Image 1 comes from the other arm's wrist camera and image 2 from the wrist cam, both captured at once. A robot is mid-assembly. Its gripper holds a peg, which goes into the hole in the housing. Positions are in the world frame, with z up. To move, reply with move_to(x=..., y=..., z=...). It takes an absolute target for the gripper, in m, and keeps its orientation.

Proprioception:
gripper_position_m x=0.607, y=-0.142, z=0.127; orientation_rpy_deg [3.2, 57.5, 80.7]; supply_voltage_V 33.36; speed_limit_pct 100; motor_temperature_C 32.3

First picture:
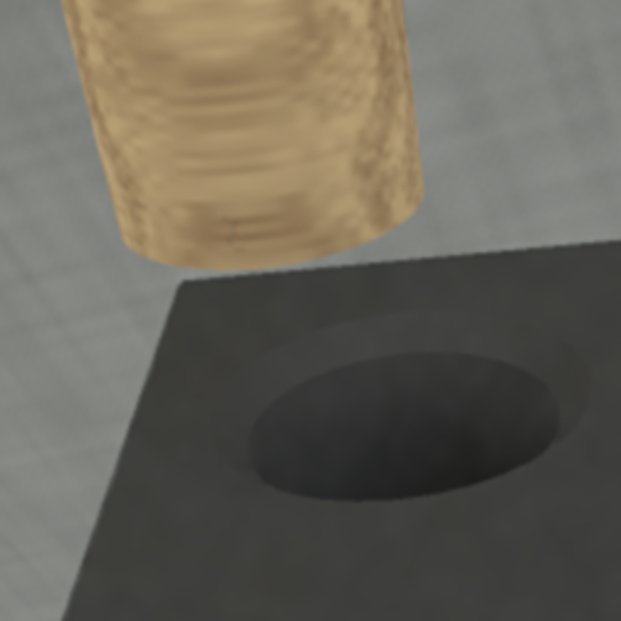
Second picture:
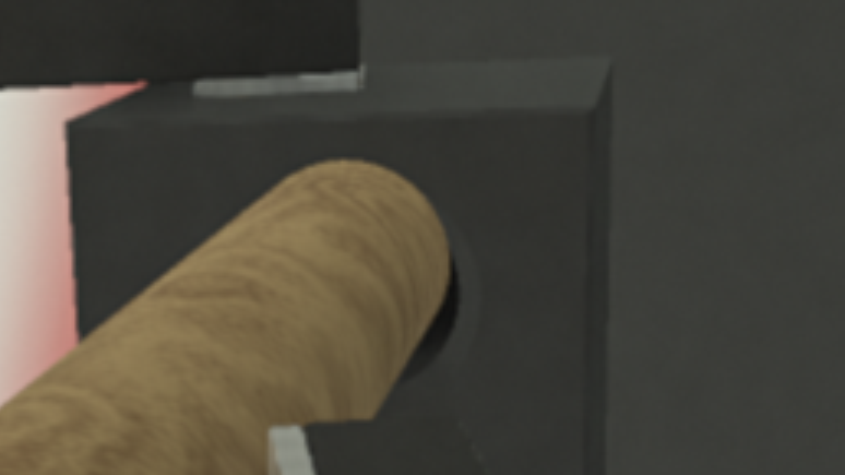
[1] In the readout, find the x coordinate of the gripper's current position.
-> 0.607
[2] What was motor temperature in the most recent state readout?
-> 32.3 C
